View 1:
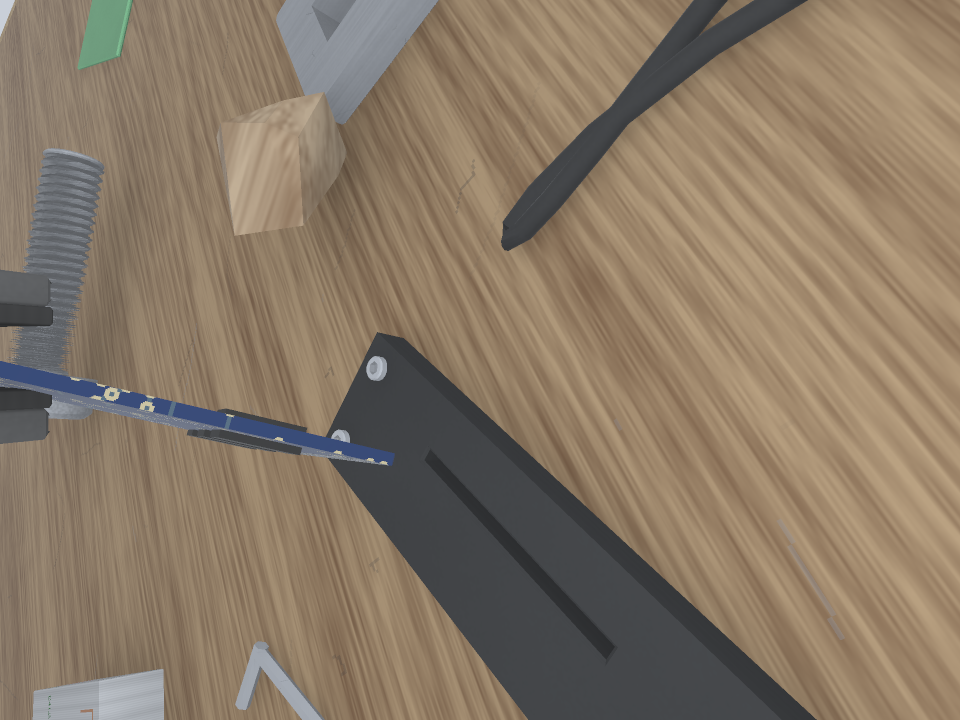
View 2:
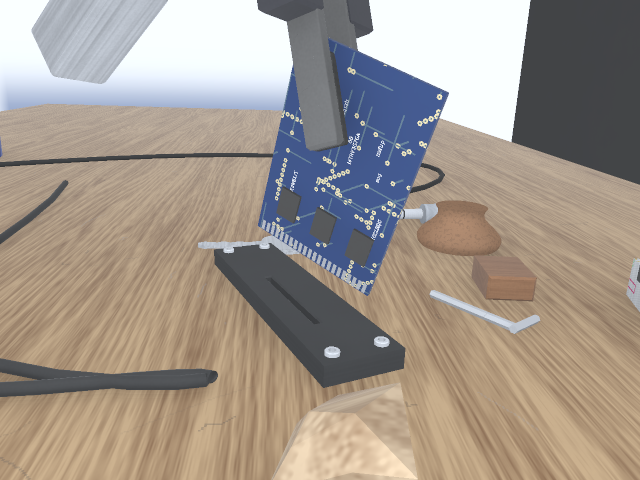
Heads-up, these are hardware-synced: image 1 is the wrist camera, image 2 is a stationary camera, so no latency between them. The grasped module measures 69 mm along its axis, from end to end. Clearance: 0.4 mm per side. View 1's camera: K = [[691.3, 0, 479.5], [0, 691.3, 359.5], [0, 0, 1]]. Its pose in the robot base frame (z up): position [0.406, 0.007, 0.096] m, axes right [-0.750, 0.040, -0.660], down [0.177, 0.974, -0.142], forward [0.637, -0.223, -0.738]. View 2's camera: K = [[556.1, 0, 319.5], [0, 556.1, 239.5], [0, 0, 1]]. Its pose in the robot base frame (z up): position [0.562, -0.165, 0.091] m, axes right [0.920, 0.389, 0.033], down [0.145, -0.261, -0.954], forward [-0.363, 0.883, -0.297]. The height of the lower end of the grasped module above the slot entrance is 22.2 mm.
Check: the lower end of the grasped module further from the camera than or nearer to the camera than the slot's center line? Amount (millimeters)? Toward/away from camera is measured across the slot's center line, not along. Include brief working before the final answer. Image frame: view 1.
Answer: View 1: leading end at (338, 454), slot at (504, 541)
View 2: leading end at (311, 258), slot at (290, 297)
Let g be the gap along the axis, d the offset away from view 1's camera, and s the offset downward in view 1
s ≈ -13.7 mm
In view 1 it looks 24.5 mm out along the axis: 0.64 g + 0.77 d + 0.07 s = 24.5
In view 2 it looks 12.9 mm out along the axis: 0.92 g - 0.18 d + 0.35 s = 12.9
Solving: g = 22.1 mm, d = 14.7 mm
So: Further, 14.7 mm
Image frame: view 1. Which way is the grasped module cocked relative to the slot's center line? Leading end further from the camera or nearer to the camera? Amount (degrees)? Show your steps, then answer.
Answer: If it were straight, the grasped module would be seen about 53° from end-on
It's seen about 73° from end-on
Its tail end leans 73 - 53 = 20° further from the camera, so its leading end points nearer to the camera
So: Nearer, 20°
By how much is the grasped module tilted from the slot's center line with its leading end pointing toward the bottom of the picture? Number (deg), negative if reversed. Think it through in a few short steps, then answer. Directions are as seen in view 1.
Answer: Leading end at (338, 454)
30 mm back along its center line: (130, 407)
If it were straight, that would be at (141, 444)
The difference has a component of 43.7 px toward the top of the picture
At about 7.74 px/mm, that's 43.7 / 7.74 = 5.6 mm
Its tail end leans asin(5.6 / 30) = 11° that way, so its leading end points toward the bottom of the picture
So: +11
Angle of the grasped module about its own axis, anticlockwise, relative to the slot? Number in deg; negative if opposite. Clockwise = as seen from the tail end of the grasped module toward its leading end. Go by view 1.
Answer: +31
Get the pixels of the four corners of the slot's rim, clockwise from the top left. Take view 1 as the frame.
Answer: (427, 449), (612, 647), (603, 660), (422, 460)
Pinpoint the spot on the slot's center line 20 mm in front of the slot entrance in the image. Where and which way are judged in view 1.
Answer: (413, 548)
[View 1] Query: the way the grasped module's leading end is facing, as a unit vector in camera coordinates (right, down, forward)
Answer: [0.85, 0.27, 0.44]
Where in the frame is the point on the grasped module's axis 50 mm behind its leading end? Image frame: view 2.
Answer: (351, 123)
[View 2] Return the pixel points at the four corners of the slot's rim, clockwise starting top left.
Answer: (265, 276), (271, 276), (321, 322), (314, 323)
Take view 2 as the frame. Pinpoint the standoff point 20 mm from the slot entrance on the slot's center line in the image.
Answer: (291, 247)
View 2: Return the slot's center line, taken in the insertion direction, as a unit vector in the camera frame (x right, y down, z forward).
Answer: [-0.03, 0.95, 0.30]
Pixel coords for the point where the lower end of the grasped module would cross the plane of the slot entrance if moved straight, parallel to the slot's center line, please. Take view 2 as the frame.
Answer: (309, 319)
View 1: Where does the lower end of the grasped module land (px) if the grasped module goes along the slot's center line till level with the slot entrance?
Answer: (439, 459)
